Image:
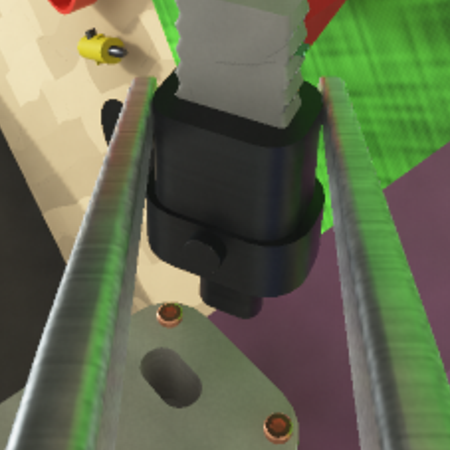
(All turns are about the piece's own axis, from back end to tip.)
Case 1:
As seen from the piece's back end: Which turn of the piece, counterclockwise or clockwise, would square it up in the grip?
Counterclockwise

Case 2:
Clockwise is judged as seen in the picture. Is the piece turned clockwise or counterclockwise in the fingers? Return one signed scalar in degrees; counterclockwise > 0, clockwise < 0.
-23.9

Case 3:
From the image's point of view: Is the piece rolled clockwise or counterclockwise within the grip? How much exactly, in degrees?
Clockwise, 23.9 deg

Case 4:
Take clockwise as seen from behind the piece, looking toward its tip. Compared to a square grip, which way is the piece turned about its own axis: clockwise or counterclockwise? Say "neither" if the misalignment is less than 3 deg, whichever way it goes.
Clockwise
